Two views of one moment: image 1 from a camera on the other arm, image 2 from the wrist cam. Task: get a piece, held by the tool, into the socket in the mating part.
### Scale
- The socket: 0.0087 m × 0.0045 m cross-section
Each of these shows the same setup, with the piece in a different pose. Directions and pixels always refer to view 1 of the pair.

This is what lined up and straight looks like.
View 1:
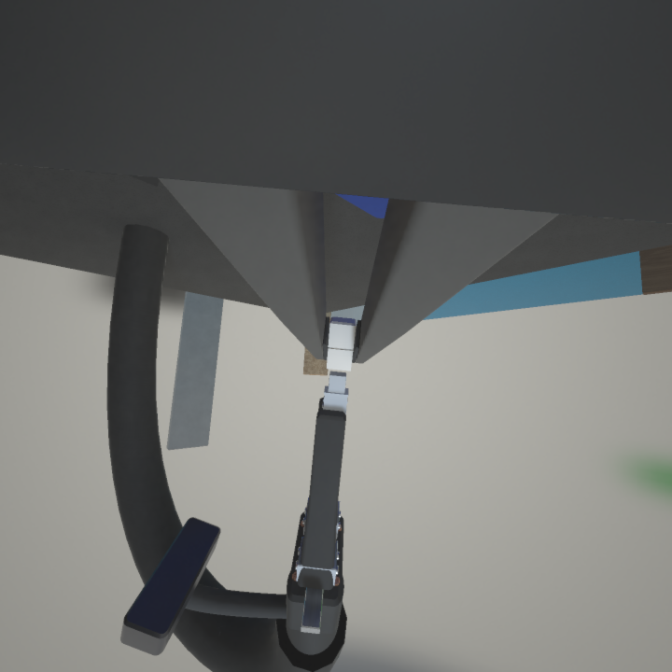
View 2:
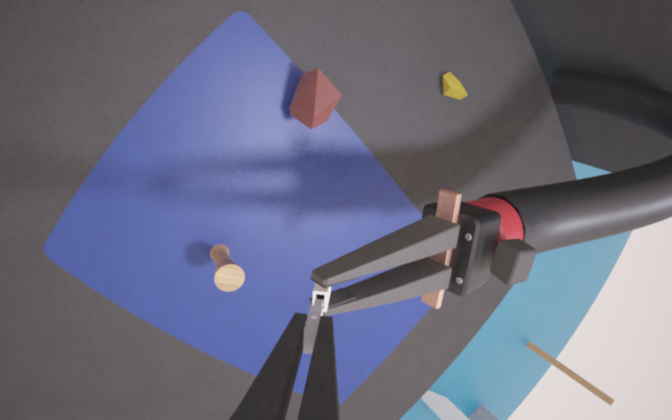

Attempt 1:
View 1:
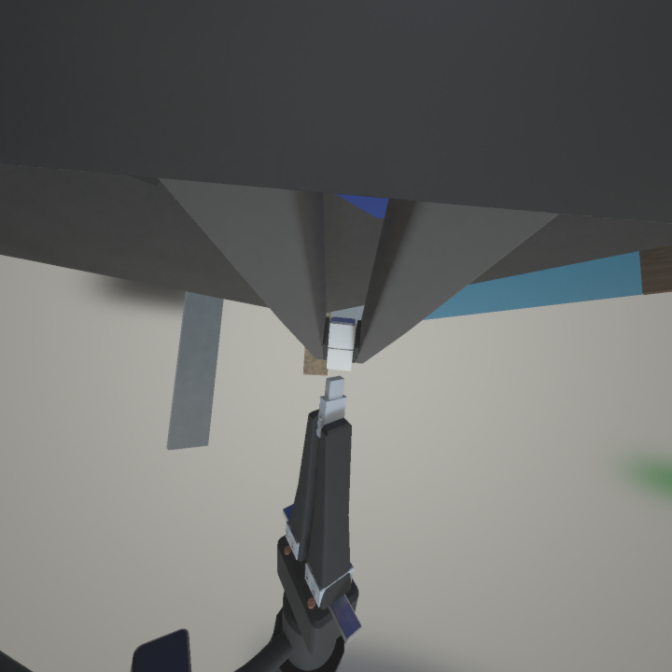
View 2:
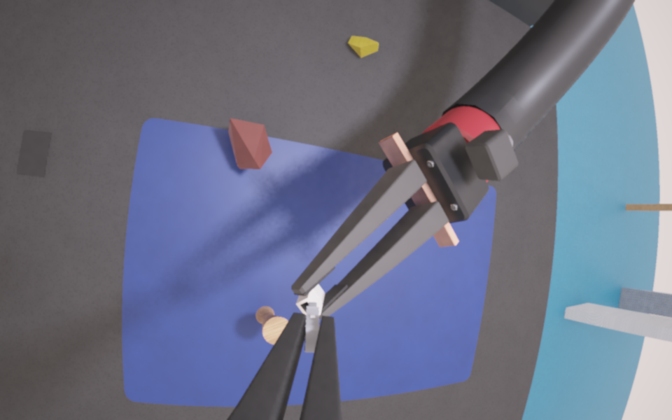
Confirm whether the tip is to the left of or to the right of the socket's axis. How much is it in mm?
Left, 1.1 mm
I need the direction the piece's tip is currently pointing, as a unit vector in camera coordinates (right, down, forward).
[0.10, -0.96, -0.26]

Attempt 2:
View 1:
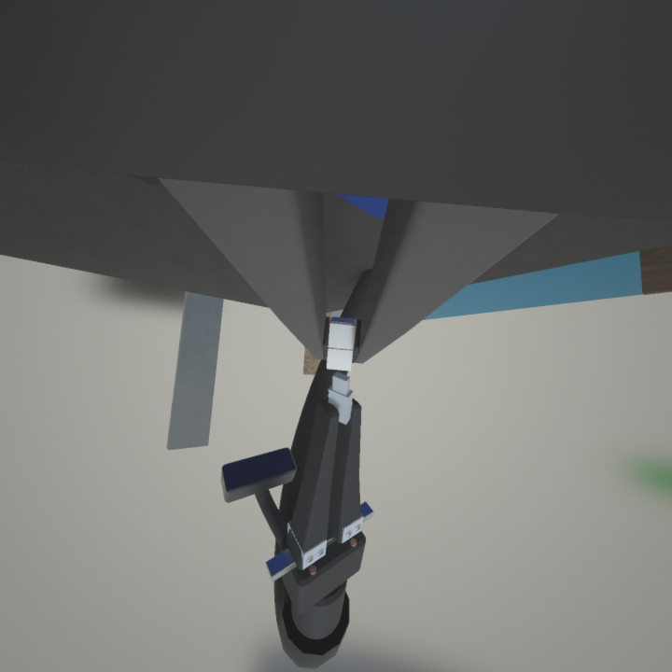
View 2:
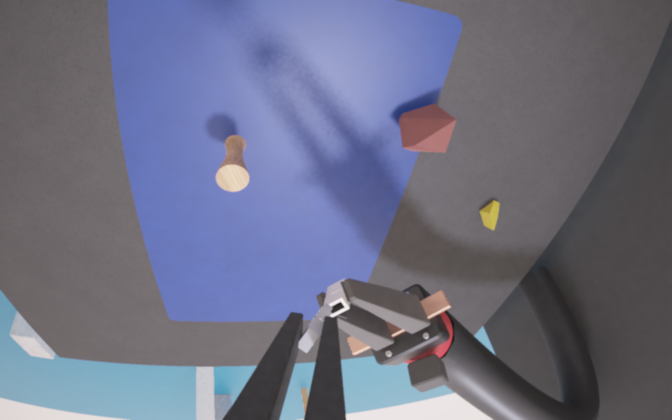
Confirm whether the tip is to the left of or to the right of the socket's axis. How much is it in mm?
Right, 1.8 mm
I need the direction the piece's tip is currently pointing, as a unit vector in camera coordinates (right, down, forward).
[0.02, -0.83, -0.55]

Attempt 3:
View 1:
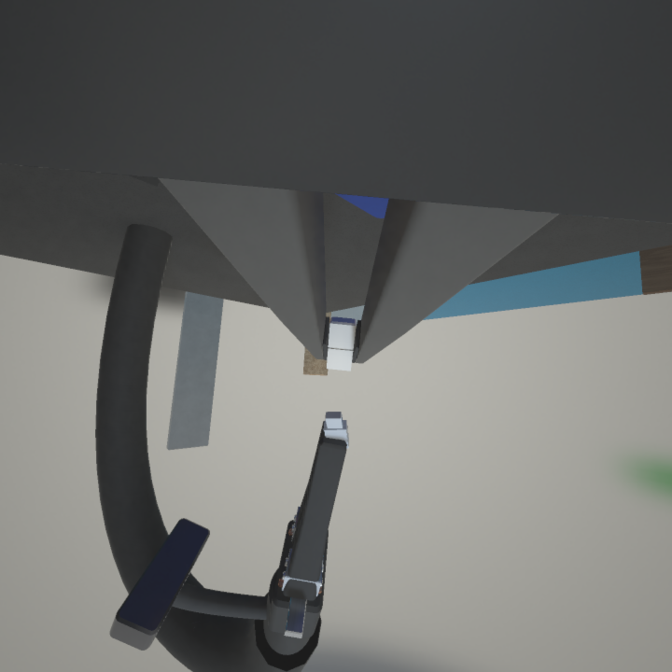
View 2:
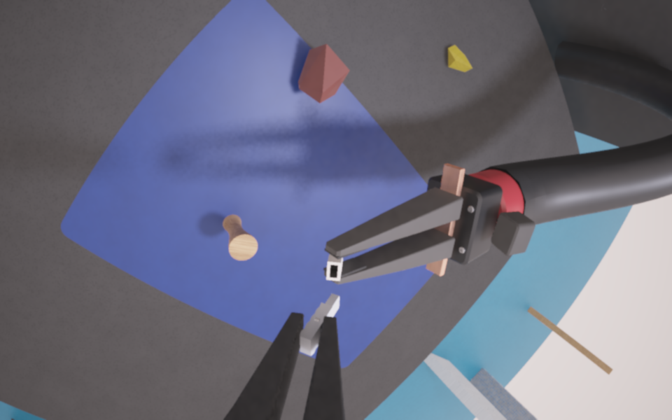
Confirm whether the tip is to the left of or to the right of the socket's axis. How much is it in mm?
Left, 0.4 mm
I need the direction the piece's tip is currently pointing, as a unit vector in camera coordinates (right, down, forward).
[-0.10, -0.73, -0.68]

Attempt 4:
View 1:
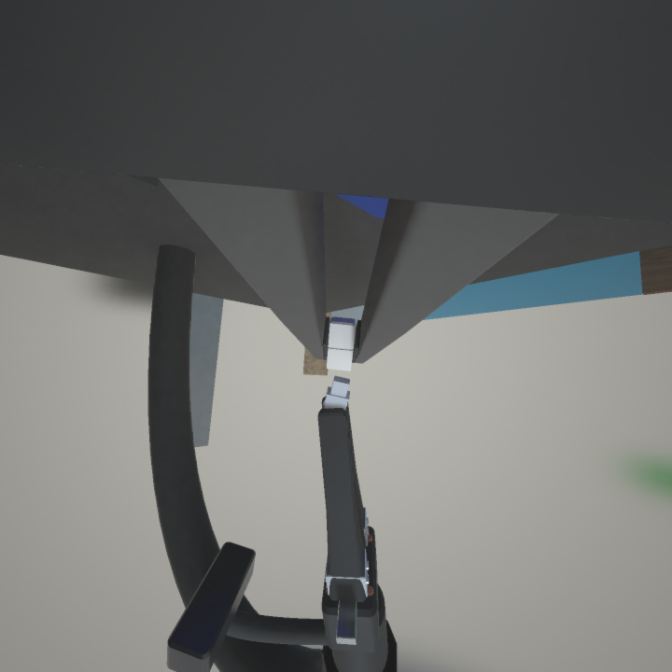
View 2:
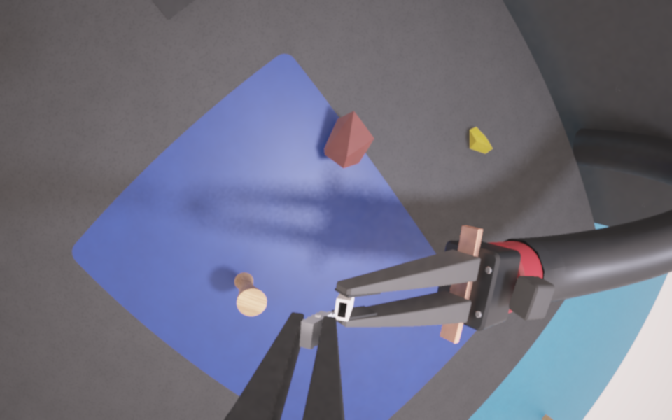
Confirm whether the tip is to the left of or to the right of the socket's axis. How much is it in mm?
Right, 2.2 mm
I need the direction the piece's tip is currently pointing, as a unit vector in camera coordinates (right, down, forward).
[0.18, -0.79, -0.58]
